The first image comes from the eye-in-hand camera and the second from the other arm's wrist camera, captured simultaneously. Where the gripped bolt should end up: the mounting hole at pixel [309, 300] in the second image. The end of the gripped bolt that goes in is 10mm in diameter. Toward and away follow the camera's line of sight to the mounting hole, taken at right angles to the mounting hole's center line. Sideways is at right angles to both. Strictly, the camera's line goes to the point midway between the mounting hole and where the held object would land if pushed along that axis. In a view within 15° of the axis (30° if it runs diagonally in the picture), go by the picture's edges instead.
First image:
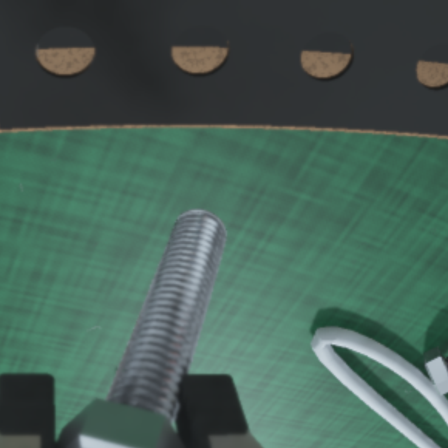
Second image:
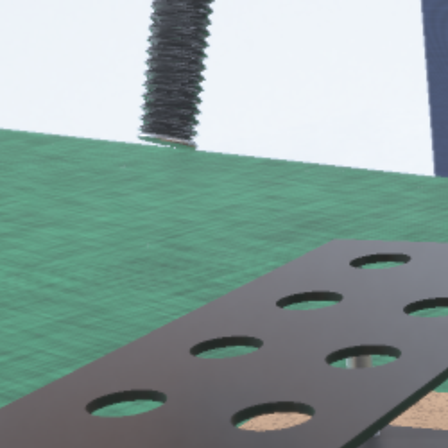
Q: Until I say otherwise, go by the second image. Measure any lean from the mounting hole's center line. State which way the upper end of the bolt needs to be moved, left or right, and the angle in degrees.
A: Left, 15 degrees

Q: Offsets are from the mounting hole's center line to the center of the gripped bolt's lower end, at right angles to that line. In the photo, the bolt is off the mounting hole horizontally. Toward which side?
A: The left side

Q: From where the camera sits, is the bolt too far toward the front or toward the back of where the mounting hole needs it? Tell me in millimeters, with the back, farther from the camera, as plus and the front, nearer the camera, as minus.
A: +15 mm

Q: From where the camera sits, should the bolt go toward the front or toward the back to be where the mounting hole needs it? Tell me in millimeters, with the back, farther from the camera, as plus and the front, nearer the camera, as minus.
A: -15 mm

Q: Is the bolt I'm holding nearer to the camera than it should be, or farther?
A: It's farther than it should be.

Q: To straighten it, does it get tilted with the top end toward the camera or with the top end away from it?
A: Top toward
